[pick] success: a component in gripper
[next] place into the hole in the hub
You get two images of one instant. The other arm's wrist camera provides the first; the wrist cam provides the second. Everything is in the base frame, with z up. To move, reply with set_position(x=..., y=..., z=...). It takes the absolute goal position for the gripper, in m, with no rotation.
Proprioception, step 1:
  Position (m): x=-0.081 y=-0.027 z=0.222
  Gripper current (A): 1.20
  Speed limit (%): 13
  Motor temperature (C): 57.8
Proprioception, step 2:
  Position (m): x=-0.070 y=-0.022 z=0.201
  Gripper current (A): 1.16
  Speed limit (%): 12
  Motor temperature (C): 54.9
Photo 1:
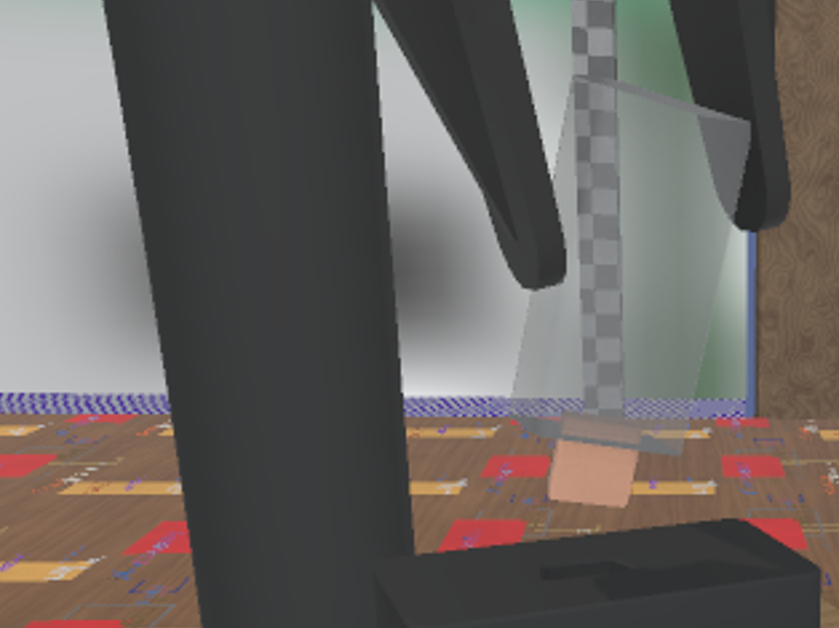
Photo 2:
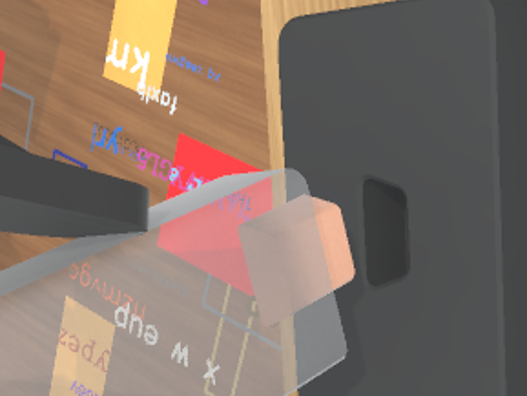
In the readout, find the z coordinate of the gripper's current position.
0.201
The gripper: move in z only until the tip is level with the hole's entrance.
set_position(x=-0.070, y=-0.022, z=0.188)
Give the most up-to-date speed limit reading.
12%
